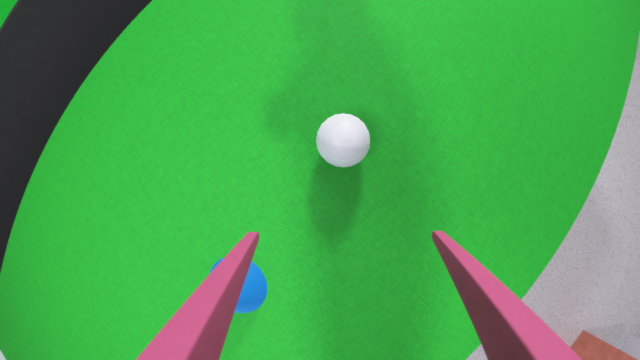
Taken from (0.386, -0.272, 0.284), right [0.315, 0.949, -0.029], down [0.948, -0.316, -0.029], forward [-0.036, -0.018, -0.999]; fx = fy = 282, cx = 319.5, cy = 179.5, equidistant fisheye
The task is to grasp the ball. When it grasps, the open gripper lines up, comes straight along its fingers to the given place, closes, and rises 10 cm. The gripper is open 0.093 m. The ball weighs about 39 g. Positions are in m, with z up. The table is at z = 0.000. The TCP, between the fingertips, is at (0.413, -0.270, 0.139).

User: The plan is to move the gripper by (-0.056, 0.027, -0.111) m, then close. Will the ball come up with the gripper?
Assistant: Yes

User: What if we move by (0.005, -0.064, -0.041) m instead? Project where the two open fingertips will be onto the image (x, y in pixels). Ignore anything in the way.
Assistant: (196, 255) and (324, 261)

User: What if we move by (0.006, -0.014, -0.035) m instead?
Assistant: (254, 241) and (396, 241)

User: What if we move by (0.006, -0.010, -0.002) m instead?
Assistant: (246, 250) and (416, 250)

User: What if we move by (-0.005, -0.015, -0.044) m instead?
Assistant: (252, 224) and (387, 224)
